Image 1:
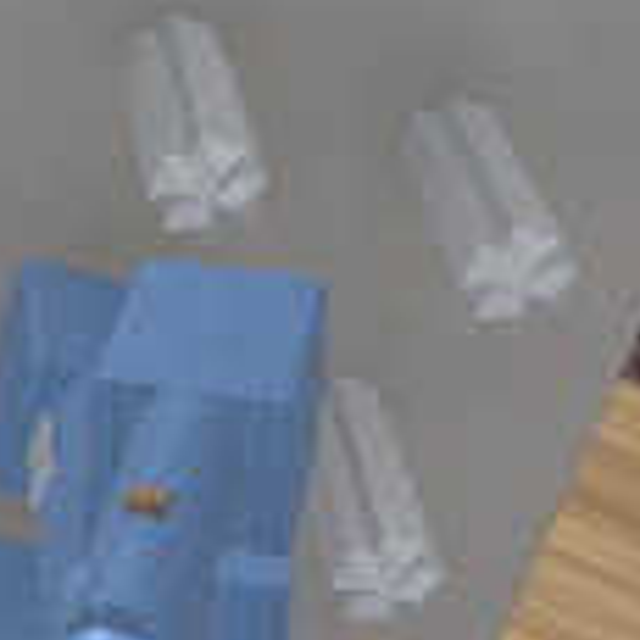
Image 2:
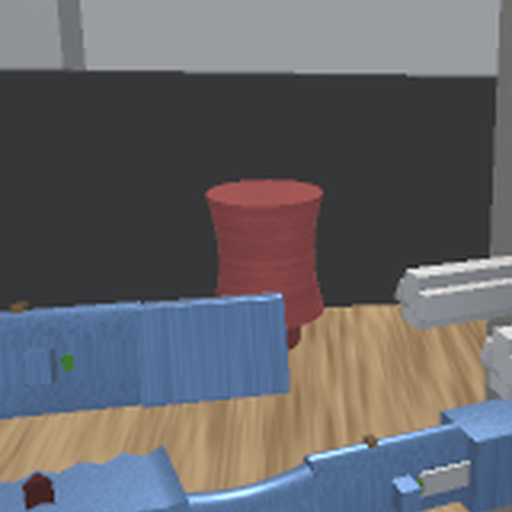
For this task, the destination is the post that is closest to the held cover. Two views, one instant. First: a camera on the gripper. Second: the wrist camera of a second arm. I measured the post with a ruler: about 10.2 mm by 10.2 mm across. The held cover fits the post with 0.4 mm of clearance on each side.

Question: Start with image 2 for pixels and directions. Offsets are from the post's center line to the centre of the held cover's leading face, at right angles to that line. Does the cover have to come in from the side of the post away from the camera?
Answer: Yes
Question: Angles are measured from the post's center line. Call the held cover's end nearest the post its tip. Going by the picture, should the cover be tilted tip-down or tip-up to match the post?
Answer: tip-up
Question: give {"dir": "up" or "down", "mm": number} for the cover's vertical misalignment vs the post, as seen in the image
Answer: {"dir": "down", "mm": 3.6}
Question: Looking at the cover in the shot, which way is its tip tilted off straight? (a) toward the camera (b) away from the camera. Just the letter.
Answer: a
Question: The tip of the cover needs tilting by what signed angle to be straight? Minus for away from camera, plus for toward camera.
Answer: -15.0°
